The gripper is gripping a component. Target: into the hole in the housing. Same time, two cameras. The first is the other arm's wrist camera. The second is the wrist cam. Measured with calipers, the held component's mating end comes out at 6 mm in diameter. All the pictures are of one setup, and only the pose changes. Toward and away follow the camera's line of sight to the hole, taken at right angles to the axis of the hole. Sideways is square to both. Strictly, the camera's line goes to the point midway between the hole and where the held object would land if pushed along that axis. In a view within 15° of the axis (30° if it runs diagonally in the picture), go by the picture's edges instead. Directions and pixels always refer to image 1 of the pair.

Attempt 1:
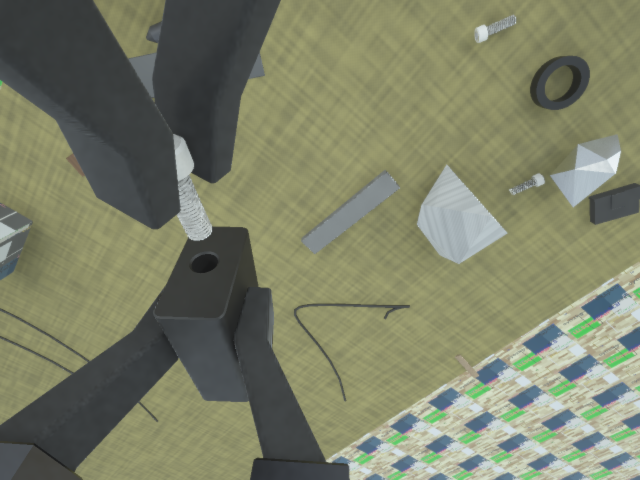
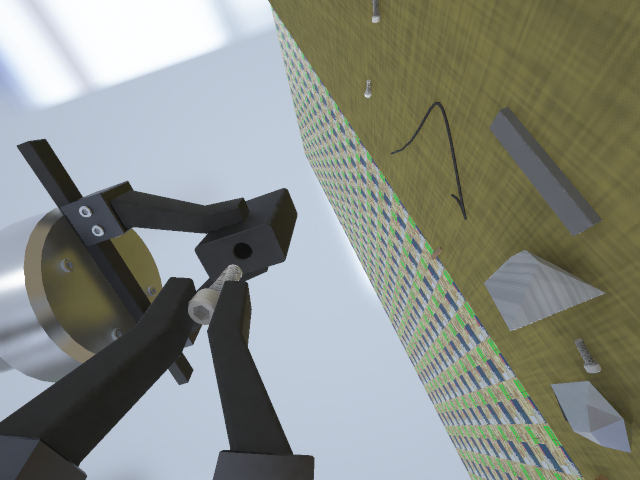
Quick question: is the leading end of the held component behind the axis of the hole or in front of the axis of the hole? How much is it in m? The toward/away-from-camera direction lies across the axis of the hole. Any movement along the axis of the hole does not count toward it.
0.0016 m in front
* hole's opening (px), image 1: (204, 261)

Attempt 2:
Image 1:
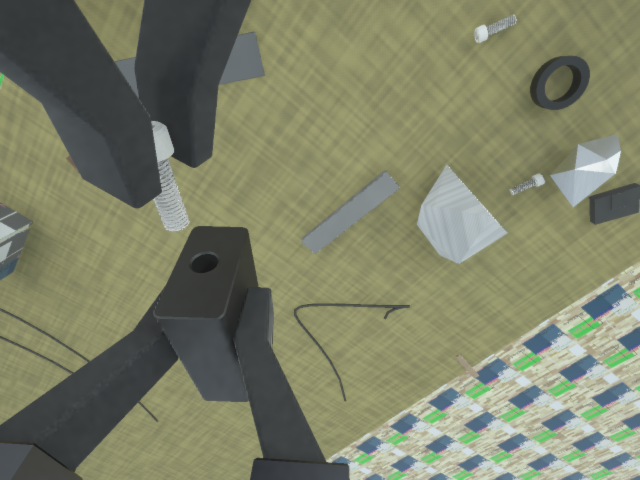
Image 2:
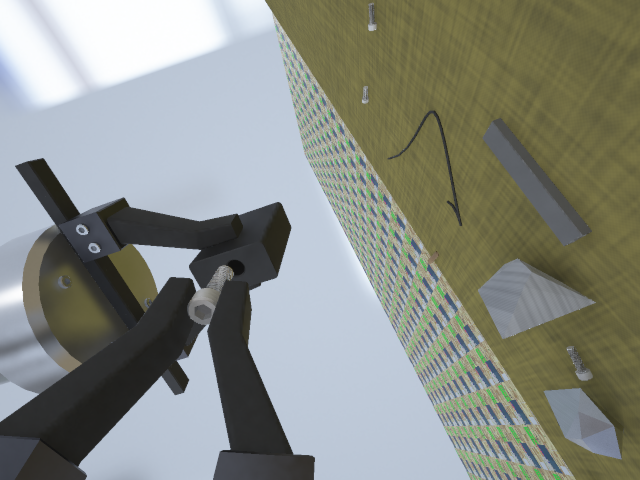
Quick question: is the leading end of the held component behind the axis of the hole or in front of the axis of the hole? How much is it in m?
0.0036 m behind
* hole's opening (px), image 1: (204, 261)

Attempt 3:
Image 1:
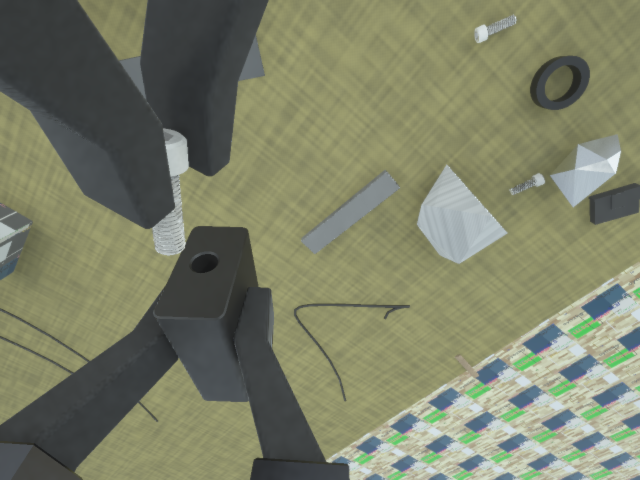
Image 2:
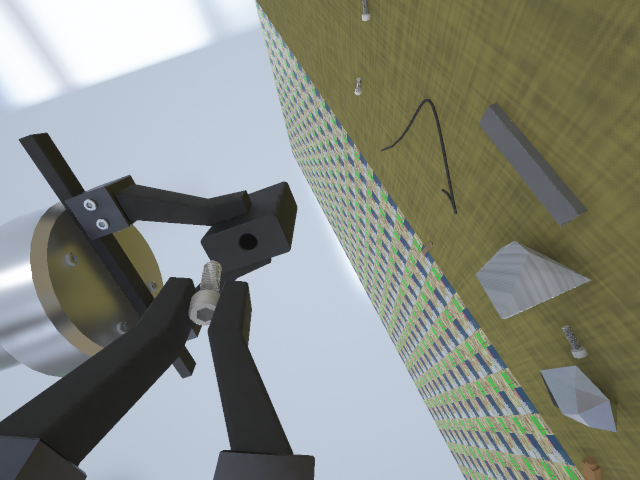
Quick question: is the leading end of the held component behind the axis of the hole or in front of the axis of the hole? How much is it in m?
0.0079 m in front
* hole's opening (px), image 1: (204, 261)
